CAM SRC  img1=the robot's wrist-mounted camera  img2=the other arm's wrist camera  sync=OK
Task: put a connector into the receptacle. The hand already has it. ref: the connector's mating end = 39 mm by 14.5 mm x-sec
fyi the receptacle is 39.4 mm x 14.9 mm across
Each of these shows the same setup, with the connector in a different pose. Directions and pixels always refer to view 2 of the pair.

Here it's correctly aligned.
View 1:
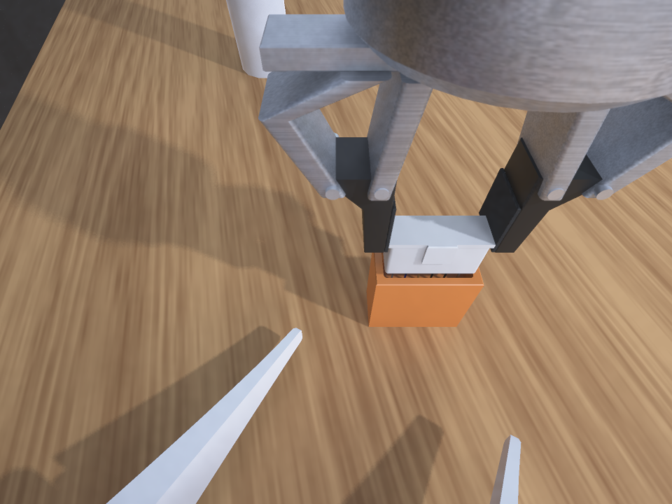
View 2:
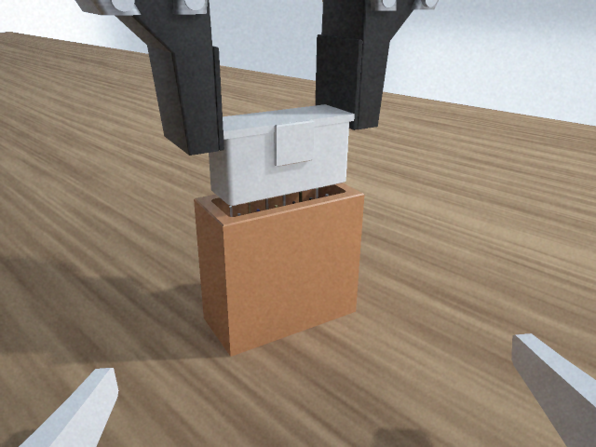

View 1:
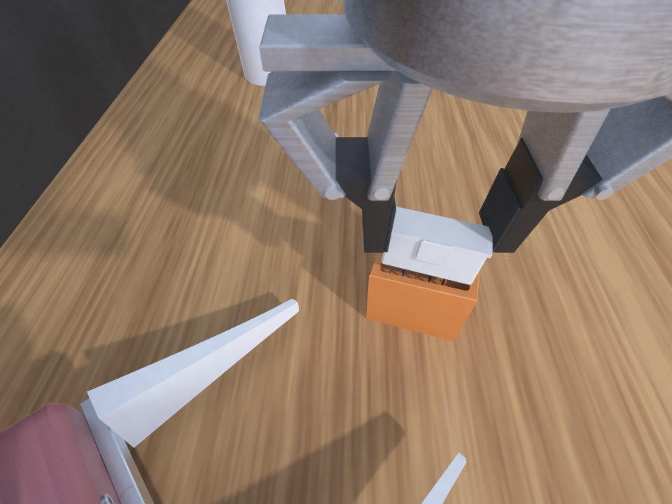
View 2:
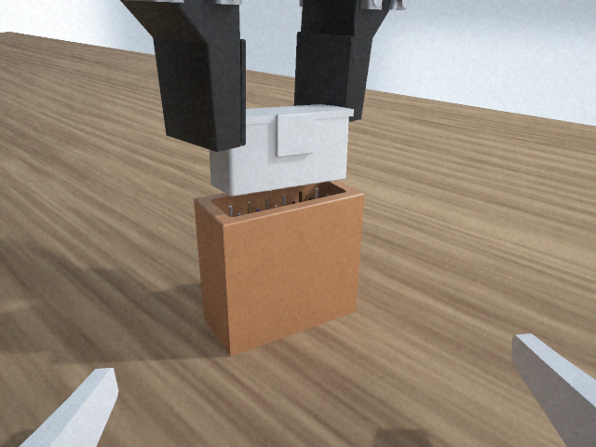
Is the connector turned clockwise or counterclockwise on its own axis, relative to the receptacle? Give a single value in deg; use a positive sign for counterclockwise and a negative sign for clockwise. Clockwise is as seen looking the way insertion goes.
1
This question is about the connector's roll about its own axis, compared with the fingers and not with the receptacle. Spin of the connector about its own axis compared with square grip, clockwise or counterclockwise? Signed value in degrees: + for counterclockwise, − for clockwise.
-16
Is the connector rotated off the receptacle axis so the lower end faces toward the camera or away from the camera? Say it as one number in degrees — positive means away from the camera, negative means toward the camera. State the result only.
-5
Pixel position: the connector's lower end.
x=280, y=181
